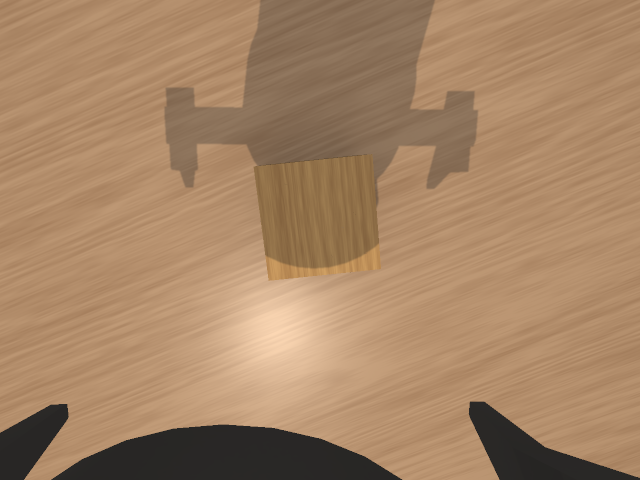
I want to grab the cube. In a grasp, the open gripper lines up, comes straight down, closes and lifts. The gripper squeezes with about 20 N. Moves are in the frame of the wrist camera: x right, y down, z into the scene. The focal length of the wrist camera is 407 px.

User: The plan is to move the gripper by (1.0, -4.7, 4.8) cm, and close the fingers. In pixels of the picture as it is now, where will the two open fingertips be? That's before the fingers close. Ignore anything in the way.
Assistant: (174, 229) and (449, 230)

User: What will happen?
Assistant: The fingers miss it, and close on air.
